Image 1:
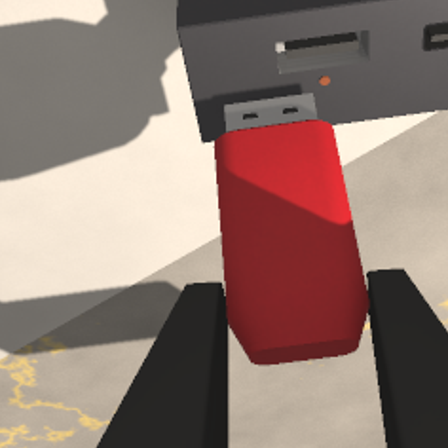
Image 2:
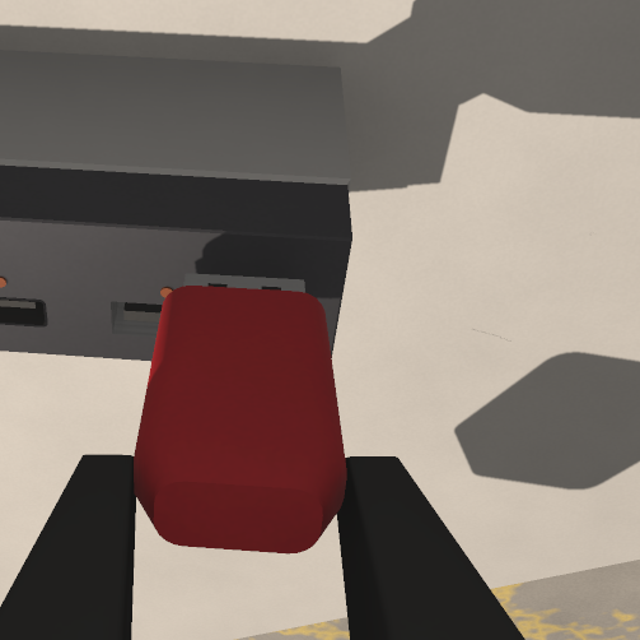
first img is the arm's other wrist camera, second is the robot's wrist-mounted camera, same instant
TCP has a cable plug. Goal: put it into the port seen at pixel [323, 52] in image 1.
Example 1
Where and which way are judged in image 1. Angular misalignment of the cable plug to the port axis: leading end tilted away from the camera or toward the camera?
Toward
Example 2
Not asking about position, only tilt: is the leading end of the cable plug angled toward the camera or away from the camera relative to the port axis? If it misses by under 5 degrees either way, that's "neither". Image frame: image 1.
Toward
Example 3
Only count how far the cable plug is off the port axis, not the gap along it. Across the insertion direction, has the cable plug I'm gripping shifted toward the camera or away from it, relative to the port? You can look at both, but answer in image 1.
It has shifted away from the camera.
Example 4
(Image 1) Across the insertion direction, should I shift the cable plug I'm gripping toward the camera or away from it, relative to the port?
I should shift it toward the camera.
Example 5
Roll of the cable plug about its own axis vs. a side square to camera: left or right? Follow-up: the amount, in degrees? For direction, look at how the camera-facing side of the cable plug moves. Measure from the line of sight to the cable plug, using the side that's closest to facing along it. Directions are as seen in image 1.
Right, 1 degree
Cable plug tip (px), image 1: [269, 109]
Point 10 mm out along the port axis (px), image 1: [331, 82]
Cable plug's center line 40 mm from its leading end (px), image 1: [296, 301]
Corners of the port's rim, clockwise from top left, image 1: [275, 42], [369, 29], [369, 61], [279, 74]
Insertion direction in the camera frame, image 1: [-0.08, -0.67, 0.74]
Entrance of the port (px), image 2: [167, 321]
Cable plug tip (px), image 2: [243, 296]
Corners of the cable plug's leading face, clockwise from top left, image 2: [185, 272], [304, 279], [300, 320], [184, 313]
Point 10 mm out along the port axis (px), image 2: [160, 368]
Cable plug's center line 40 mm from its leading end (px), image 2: [238, 466]
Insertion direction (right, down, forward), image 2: [0.08, -0.67, 0.74]
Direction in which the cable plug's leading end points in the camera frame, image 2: [0.07, -0.46, 0.88]
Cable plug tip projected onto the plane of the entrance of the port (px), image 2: [244, 282]
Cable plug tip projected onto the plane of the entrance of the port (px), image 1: [268, 99]
